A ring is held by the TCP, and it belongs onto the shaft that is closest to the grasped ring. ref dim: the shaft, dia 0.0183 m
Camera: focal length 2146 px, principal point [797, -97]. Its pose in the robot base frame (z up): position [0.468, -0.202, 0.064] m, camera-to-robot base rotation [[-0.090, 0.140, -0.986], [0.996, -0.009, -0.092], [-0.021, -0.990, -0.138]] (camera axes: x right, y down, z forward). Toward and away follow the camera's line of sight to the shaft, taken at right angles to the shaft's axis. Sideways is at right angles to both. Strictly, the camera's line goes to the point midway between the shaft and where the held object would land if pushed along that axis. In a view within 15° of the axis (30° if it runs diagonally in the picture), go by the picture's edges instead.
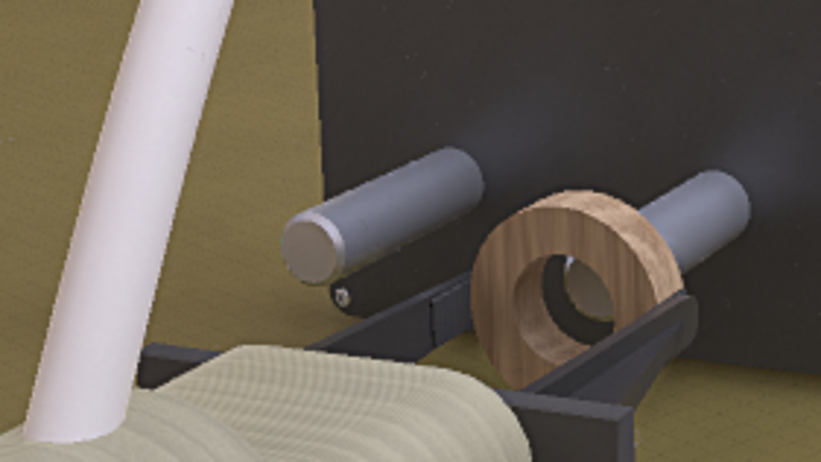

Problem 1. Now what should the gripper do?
It's lined up and straight, so guide it straight on.
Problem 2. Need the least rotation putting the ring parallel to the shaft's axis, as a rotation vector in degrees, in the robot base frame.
[0, 0, 0]
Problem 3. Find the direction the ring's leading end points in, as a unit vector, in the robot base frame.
[-0.96, 0.29, 0.00]
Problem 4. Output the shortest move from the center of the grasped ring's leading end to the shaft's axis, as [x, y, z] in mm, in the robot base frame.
[0.3, 0.9, 1.8]
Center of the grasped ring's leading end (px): [590, 292]
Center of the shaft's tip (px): [596, 283]
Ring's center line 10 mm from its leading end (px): [569, 306]
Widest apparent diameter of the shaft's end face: 68 px
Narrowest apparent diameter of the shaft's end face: 58 px
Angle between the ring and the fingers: 0°
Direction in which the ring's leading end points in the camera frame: [0.38, -0.14, 0.92]
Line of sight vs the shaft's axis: 33°
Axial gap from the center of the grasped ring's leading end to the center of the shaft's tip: 1 mm
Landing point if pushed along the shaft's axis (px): [593, 291]
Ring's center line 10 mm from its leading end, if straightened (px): [569, 306]
